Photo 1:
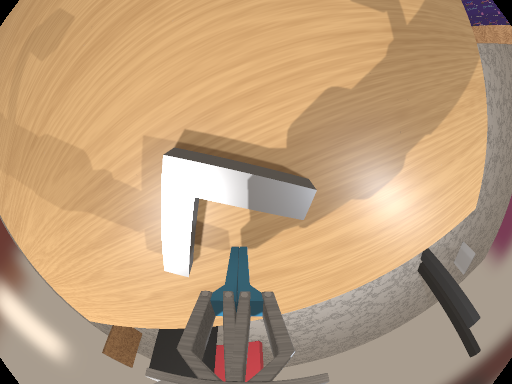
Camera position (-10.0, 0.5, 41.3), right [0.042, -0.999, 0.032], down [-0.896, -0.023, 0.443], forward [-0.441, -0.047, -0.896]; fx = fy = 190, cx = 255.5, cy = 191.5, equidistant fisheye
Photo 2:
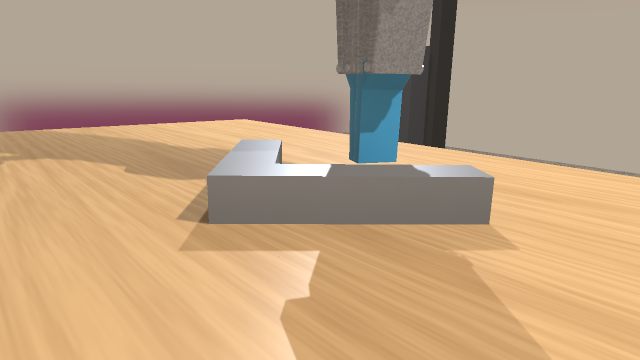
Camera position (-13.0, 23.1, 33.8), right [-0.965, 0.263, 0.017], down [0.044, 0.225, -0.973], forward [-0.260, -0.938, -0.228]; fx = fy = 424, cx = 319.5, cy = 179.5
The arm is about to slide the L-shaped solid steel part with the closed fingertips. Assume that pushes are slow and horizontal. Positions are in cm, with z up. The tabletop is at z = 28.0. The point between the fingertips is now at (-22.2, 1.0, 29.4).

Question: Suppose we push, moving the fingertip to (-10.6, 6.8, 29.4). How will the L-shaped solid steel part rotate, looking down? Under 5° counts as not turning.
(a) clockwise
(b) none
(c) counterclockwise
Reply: c
